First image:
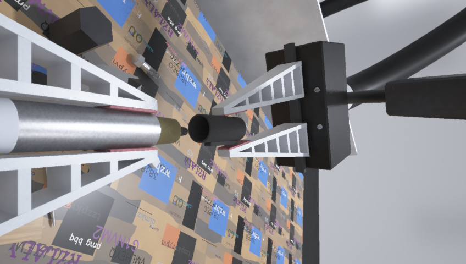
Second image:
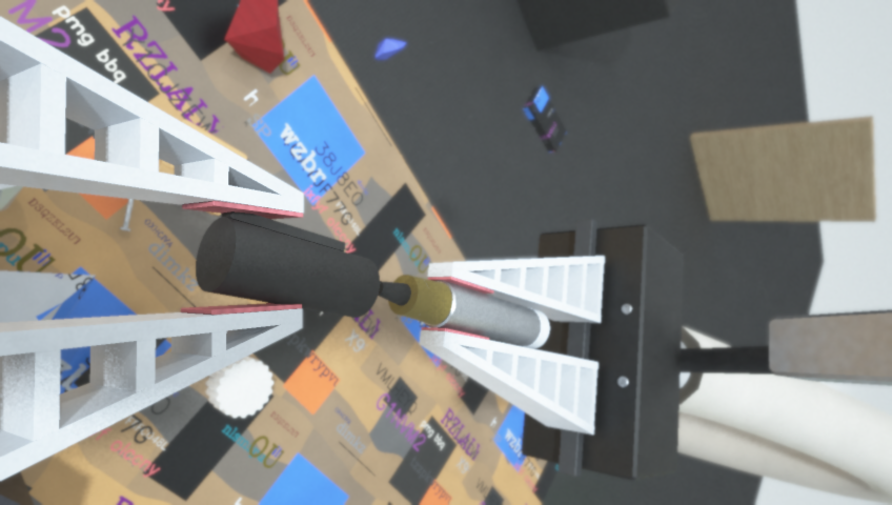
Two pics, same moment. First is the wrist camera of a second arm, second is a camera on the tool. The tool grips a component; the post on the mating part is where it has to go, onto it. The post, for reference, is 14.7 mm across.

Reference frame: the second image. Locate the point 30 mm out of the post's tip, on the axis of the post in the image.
[295, 265]

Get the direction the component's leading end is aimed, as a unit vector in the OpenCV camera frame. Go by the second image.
[0.63, 0.21, 0.75]

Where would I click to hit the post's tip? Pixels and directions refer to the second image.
[378, 288]

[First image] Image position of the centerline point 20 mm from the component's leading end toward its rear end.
[217, 128]

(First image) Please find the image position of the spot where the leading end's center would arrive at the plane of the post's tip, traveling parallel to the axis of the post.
[188, 128]

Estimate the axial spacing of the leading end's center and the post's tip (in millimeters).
9.5

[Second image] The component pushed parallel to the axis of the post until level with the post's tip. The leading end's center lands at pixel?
[383, 293]

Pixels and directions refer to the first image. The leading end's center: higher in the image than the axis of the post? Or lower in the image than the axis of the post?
Higher

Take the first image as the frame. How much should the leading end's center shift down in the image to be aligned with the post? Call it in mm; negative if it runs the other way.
2.0

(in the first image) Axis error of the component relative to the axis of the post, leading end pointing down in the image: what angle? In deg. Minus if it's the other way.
1.3

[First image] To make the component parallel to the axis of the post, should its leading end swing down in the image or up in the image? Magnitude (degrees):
1.3° up

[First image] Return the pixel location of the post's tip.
[185, 131]

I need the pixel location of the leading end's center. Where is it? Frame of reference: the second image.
[359, 287]

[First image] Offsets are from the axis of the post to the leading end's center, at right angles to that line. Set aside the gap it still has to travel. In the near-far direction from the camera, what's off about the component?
It's too near the camera.

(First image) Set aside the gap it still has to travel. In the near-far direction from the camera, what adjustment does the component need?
Move it farther from the camera.

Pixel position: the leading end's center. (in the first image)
[198, 128]

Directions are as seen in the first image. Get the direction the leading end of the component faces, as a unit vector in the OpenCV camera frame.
[-0.52, 0.02, -0.85]

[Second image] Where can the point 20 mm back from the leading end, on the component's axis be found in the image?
[301, 274]

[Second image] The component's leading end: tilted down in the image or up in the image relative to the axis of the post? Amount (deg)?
1.1° up
